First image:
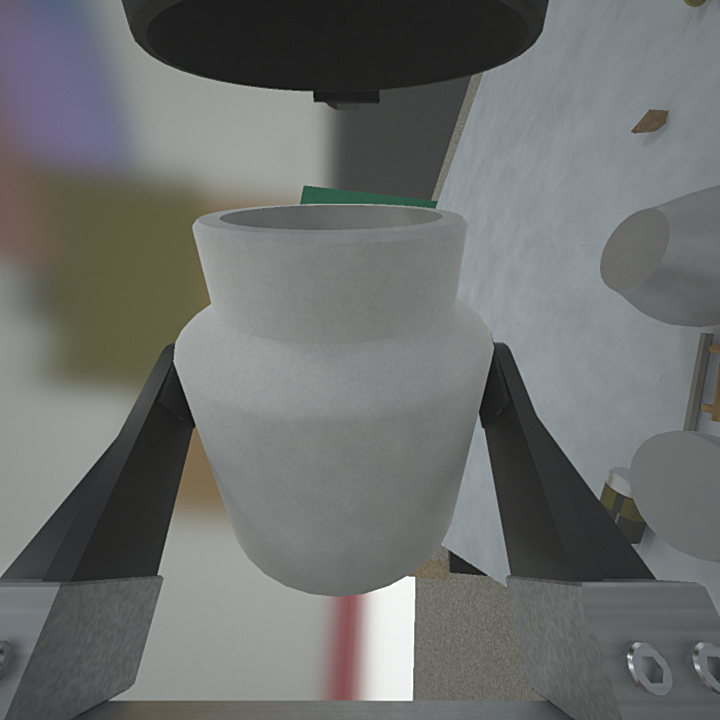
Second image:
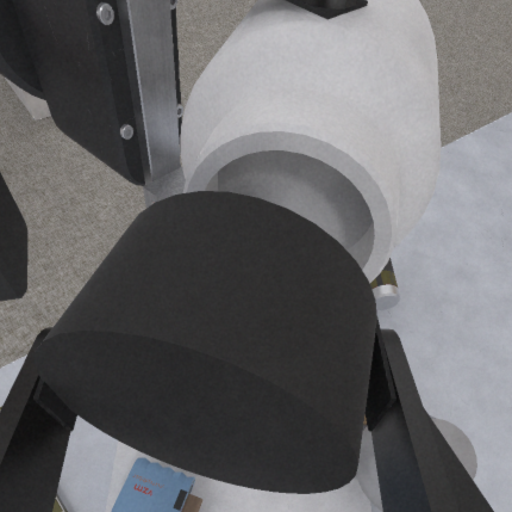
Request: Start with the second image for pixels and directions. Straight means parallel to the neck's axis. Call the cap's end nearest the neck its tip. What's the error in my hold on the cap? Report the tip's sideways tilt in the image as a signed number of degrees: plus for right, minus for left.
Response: 2°
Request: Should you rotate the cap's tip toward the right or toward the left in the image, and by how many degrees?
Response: Toward the left, 2°
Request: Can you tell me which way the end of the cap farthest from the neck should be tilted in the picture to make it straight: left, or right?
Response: Right
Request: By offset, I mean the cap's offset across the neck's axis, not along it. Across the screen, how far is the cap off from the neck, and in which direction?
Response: 3.5 mm to the left
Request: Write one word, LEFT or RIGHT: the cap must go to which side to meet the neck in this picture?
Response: RIGHT
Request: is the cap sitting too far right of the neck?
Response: no
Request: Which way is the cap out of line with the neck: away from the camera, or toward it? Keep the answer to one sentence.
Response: It is out of line away from the camera.
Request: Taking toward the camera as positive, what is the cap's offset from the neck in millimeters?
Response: -2.9 mm
